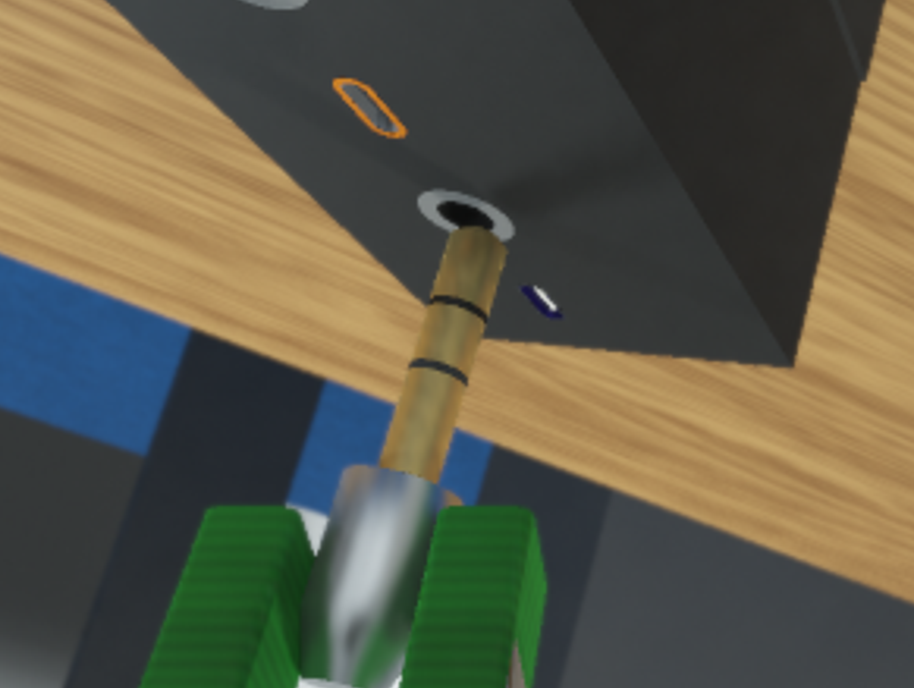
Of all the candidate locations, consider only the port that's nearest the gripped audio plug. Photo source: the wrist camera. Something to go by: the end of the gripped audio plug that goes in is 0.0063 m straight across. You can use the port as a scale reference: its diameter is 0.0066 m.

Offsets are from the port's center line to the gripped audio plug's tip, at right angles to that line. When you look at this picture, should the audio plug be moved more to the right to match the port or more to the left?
left
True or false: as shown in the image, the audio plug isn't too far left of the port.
True
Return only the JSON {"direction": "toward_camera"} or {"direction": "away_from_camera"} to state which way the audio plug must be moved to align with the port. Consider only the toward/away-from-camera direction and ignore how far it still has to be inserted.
{"direction": "away_from_camera"}
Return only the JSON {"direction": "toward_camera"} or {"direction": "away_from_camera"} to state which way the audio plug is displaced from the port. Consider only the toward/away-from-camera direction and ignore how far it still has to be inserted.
{"direction": "toward_camera"}
